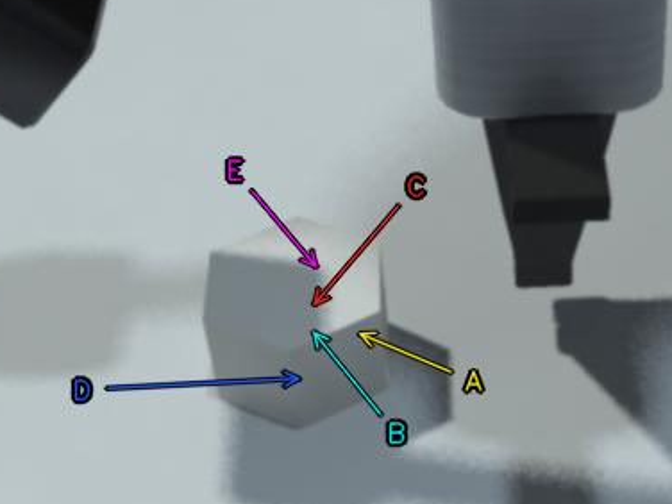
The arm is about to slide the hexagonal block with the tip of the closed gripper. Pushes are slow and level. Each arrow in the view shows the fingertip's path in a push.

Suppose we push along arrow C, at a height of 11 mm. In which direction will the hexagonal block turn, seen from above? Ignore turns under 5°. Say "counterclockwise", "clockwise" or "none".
none
